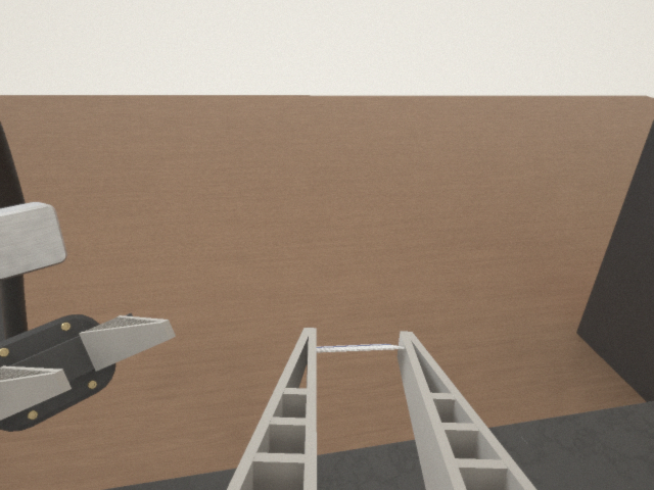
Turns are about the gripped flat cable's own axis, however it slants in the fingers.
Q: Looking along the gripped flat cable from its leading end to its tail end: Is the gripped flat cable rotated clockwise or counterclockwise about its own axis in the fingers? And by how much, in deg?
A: Clockwise, 4°
